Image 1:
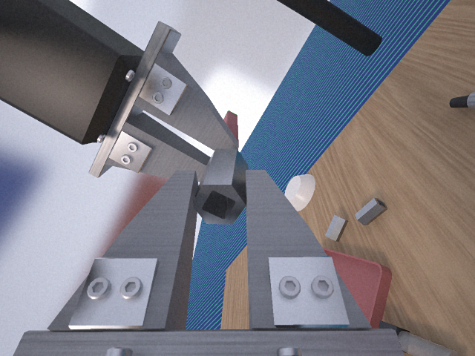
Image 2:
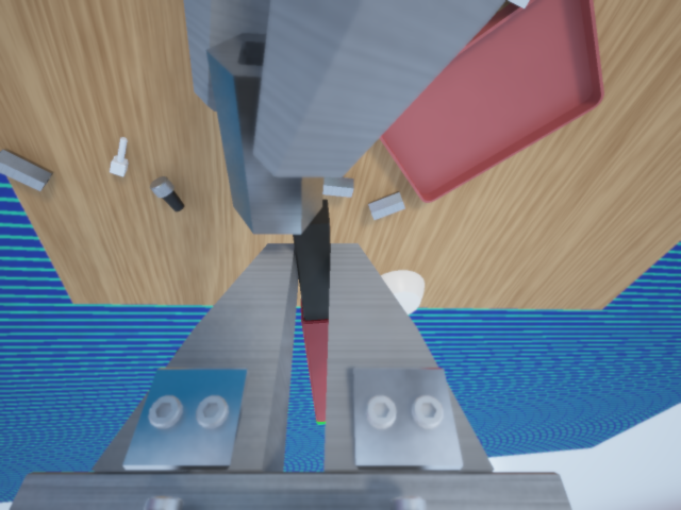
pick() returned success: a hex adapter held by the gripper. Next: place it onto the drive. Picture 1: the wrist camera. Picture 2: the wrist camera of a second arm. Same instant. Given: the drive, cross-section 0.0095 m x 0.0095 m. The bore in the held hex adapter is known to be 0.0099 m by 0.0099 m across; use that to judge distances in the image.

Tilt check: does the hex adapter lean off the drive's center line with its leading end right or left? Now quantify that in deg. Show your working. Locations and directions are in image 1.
Leading end at [227, 165]
30 mm back along its center line: [219, 199]
If it were straight, that would be at [225, 195]
The difference has a component of 5.1 px left
At about 2.61 px/mm, that's 5.1 / 2.61 = 2.0 mm
Its tail end leans asin(2.0 / 30) = 4° that way, so its leading end points right
Answer: 4 deg right
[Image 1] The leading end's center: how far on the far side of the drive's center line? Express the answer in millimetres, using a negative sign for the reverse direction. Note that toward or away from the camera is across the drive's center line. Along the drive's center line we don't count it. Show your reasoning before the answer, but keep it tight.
Image 1: leading end at [227, 165], drive at [226, 176]
Image 2: leading end at [278, 207], drive at [310, 211]
Let g be the gap along the axis, d the offset away from image 1's camera, and s the offset to the right in image 1
s ≈ 0.1 mm
In image 1 it looks -5.3 mm out along the axis: 0.42 g + 0.91 d = -5.3
In image 2 it looks 1.4 mm out along the axis: 0.76 g + 0.25 d + 0.6 s = 1.4
Solving: g = 4.3 mm, d = -7.8 mm
Answer: -7.8
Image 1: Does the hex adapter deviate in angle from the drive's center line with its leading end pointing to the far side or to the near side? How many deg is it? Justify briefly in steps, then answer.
If it were straight, the hex adapter would be seen about 23° from end-on
It's seen about 27° from end-on
Its tail end leans 27 - 23 = 4° to the far side, so its leading end points to the near side
Answer: 4 deg to the near side
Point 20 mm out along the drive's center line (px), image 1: [225, 194]
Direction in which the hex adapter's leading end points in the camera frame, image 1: [0.06, -0.48, 0.87]
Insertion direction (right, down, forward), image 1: [-0.01, -0.43, 0.90]
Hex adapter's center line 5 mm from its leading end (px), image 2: [277, 191]
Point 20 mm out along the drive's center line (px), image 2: [304, 139]
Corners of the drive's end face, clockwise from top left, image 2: [291, 200], [327, 198], [330, 223], [291, 225]
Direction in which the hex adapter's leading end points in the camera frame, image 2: [-0.09, 0.66, 0.75]
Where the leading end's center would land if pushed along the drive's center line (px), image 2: [280, 222]
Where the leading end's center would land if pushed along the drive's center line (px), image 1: [227, 161]
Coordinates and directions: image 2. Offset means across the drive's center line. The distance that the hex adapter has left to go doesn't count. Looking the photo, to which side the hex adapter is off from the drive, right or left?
Left
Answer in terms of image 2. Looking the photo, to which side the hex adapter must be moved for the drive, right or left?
Right
